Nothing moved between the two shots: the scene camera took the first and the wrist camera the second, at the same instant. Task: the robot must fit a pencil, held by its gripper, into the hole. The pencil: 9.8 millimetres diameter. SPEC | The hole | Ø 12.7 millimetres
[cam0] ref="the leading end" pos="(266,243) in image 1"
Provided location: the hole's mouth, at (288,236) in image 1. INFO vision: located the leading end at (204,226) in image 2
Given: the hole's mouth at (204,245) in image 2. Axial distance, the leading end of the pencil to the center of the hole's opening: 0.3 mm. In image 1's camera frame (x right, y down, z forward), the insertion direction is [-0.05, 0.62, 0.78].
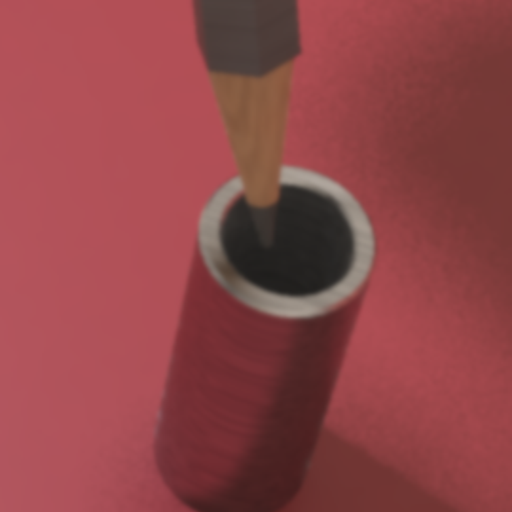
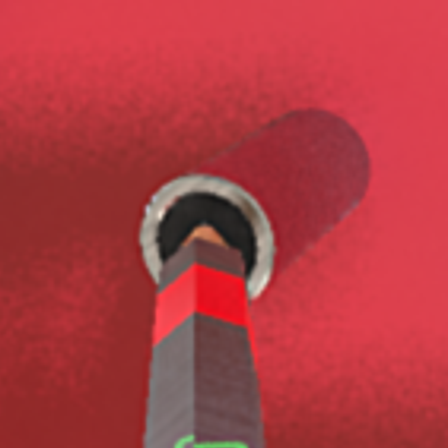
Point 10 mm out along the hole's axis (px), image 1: (304,177)
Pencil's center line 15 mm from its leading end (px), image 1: (254,115)
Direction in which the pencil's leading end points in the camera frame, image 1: [0.13, 0.83, 0.54]
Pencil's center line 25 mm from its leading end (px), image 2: (205,288)
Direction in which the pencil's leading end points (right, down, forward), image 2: [-0.03, -0.15, 0.99]
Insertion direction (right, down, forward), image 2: [0.34, -0.15, 0.93]
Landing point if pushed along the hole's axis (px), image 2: (205,225)
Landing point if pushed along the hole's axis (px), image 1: (266,245)

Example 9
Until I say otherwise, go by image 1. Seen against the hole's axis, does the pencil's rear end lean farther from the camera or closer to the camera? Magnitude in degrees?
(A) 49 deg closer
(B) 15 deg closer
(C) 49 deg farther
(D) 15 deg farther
D

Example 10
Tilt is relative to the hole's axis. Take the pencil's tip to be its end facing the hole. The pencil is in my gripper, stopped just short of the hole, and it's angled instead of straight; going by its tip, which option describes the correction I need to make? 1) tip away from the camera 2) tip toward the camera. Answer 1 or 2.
1

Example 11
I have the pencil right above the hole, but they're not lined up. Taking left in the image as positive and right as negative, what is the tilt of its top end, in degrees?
15°

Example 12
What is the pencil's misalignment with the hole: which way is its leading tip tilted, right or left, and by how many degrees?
Right, 15 degrees

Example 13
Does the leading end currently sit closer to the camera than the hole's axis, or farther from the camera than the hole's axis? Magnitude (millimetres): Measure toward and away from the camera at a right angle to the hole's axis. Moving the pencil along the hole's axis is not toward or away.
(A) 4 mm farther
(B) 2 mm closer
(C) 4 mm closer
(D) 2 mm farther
B

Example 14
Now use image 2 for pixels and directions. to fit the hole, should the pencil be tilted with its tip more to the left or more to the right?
right

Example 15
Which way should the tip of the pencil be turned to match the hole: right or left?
Right
